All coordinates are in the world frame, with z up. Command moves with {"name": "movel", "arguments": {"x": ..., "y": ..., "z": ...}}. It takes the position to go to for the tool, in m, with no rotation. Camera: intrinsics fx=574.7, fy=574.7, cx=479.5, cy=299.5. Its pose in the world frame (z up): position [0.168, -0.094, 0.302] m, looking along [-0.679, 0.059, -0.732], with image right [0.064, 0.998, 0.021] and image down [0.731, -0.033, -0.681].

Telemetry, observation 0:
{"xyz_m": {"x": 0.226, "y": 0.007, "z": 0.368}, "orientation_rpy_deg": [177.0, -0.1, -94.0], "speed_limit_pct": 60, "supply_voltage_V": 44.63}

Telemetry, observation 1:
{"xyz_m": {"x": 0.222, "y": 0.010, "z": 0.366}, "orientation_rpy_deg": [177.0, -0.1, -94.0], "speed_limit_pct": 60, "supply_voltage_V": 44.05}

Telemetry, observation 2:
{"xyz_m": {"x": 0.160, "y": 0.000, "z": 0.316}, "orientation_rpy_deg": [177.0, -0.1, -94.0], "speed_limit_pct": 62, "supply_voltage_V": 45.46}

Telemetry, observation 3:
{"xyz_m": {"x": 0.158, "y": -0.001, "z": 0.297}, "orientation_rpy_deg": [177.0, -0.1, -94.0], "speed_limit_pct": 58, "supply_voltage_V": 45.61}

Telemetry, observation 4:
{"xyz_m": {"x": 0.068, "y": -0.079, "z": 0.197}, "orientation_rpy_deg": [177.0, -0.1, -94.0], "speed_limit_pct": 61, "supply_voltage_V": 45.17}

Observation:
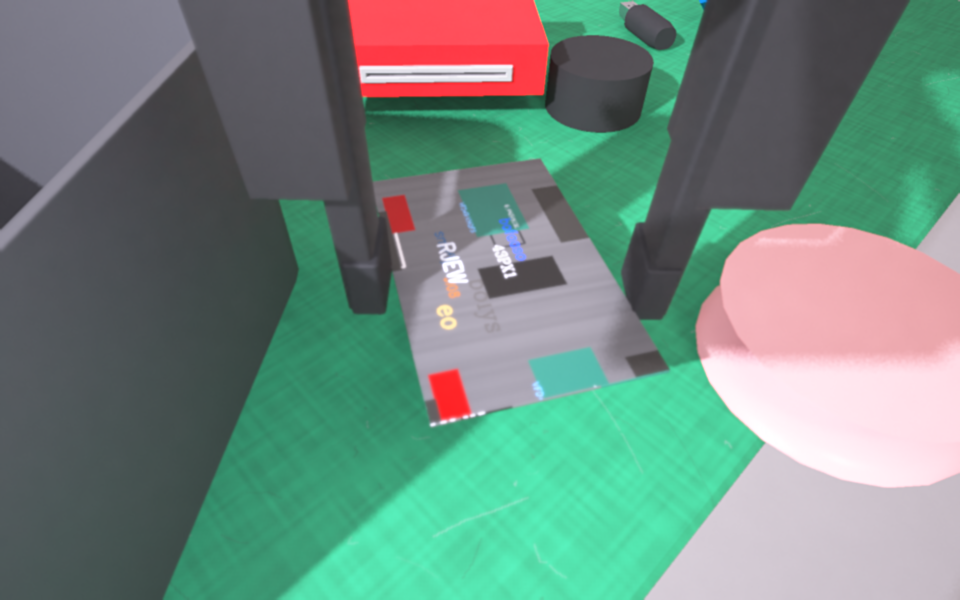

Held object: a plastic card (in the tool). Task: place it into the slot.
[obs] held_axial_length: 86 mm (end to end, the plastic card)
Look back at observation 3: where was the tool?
{"x": 0.158, "y": -0.001, "z": 0.297}
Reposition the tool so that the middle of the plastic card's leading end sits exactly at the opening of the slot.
{"name": "movel", "arguments": {"x": 0.001, "y": -0.085, "z": 0.195}}
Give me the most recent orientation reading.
[177.0, -0.1, -94.0]
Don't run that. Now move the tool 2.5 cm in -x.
{"name": "movel", "arguments": {"x": 0.043, "y": -0.079, "z": 0.197}}
